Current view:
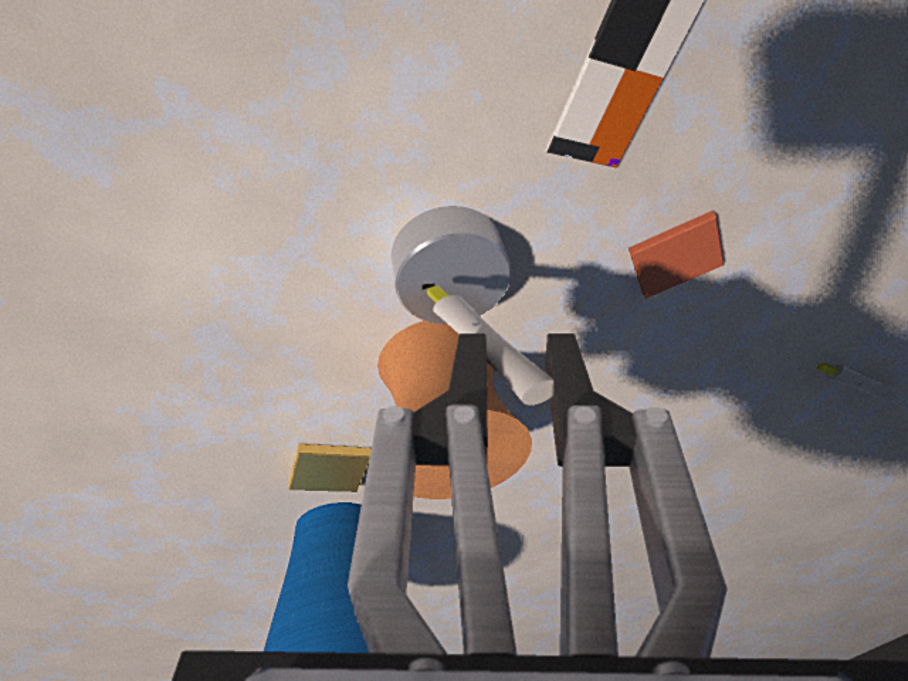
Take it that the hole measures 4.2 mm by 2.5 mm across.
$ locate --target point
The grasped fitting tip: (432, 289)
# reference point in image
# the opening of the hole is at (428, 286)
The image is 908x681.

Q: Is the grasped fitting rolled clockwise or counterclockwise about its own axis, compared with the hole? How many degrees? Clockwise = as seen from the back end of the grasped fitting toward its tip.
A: Unclear from this view: somewhere between 0 degrees and 38 degrees counterclockwise. A closer look or another angle would help.

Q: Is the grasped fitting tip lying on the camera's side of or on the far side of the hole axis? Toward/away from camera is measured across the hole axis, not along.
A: camera's side

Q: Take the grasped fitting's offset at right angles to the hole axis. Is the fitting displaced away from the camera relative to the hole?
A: No

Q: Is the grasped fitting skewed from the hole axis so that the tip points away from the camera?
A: yes

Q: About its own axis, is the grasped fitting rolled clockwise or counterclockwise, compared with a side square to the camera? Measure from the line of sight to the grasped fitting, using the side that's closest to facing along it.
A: clockwise

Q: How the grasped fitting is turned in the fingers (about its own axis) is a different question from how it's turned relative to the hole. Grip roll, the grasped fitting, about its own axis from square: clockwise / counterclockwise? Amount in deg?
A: Hard to tell from this view: probably between 4 degrees clockwise and 35 degrees counterclockwise. A closer look or another angle would help.

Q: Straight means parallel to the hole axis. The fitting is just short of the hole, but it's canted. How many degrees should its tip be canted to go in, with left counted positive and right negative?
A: -17°

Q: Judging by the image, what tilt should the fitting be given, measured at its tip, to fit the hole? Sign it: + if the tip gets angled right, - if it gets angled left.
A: 17°
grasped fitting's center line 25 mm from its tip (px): (465, 321)
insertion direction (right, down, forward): [-0.17, -0.71, 0.69]
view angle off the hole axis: 41 degrees
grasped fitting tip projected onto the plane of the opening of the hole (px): (427, 266)
